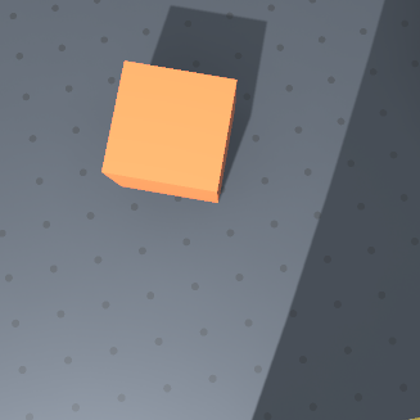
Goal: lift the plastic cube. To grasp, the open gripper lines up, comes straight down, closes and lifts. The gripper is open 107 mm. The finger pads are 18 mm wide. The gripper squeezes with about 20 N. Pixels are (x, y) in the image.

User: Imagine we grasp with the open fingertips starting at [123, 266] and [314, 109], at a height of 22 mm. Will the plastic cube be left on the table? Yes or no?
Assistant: Yes
